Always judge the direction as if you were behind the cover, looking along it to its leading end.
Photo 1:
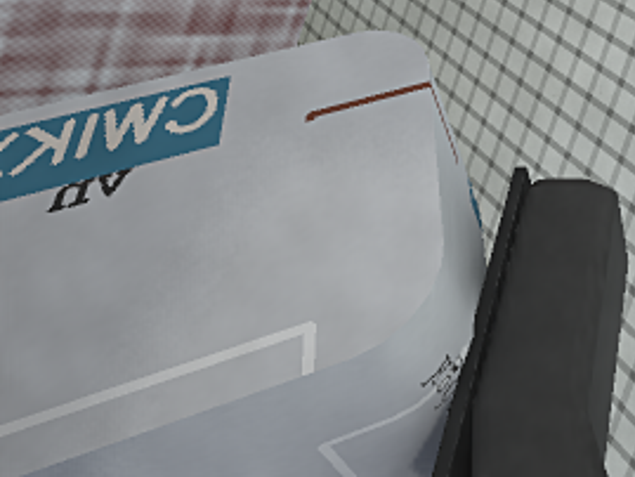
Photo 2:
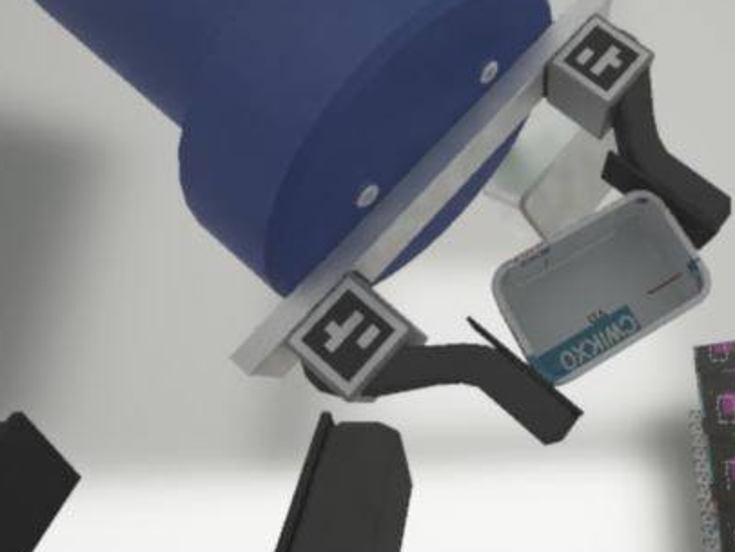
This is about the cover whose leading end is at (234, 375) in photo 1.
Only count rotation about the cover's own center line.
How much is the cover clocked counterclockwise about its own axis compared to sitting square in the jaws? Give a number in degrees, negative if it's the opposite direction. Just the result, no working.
+21
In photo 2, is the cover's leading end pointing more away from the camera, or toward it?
Toward
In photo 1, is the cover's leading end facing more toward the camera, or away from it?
Away
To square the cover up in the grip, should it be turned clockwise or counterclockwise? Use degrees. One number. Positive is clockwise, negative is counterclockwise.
+21
